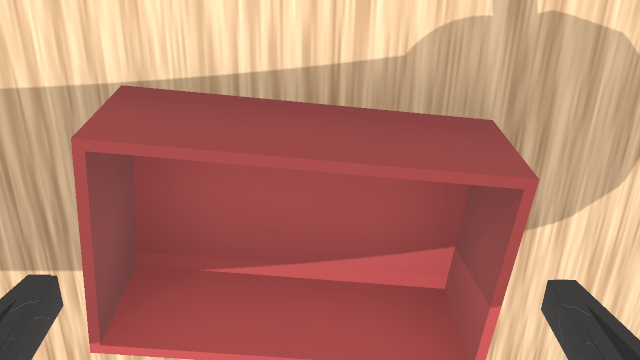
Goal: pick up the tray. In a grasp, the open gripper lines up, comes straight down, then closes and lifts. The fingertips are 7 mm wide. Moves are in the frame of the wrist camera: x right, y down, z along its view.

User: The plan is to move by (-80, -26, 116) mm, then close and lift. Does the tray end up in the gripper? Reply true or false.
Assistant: true

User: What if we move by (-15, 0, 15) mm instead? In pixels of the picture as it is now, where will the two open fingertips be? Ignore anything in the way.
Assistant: (17, 276) and (441, 280)

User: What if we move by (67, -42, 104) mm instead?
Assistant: (382, 114) and (621, 118)

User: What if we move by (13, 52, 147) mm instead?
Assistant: (244, 348) and (444, 350)

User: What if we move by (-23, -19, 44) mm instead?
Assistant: (47, 180) and (387, 184)

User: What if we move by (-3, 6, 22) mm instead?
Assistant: (94, 300) and (492, 304)
